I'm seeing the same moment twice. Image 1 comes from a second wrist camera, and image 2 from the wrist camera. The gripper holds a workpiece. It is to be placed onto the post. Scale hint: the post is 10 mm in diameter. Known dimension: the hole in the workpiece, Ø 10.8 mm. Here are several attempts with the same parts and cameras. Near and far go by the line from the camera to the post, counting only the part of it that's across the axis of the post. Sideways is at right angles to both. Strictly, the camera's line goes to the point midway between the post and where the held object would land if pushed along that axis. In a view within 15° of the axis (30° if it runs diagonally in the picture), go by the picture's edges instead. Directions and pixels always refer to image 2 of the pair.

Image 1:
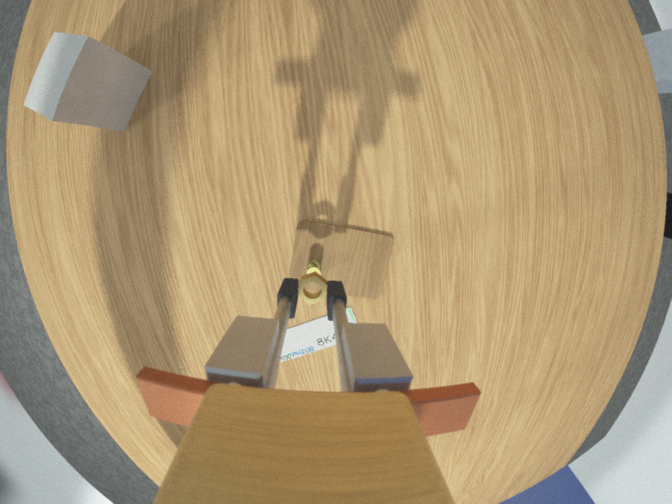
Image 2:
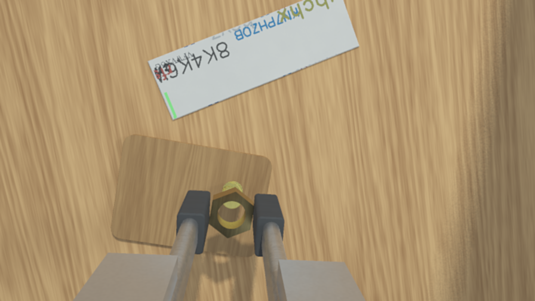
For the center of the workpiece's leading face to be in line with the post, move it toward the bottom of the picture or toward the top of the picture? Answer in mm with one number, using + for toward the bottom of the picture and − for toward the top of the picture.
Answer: 0.3
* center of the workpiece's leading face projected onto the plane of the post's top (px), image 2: [232, 197]
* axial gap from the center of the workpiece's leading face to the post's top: 19.7 mm

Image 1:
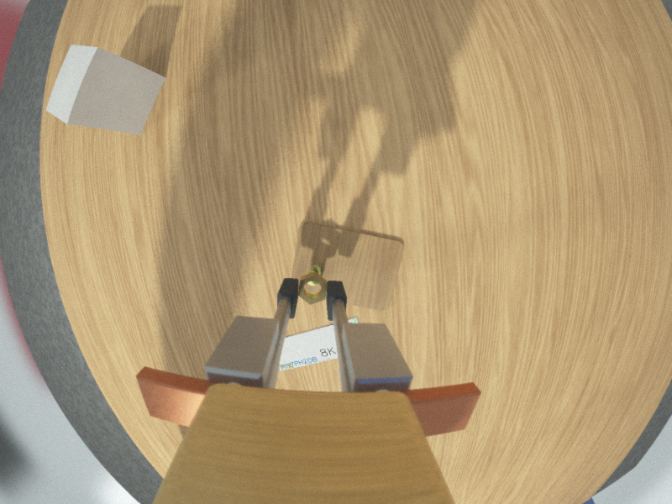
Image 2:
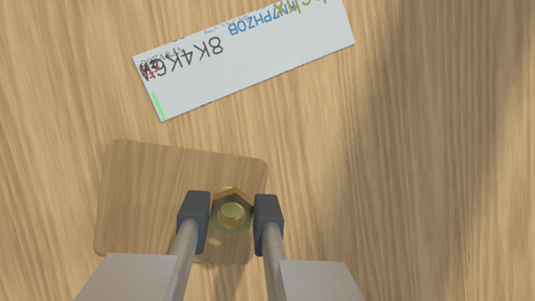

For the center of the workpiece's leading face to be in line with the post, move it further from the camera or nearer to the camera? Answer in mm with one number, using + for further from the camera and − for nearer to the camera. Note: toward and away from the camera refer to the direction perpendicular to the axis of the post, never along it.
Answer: 2.3
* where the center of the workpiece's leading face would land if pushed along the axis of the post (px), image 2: [229, 202]
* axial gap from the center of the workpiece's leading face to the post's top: 7.8 mm
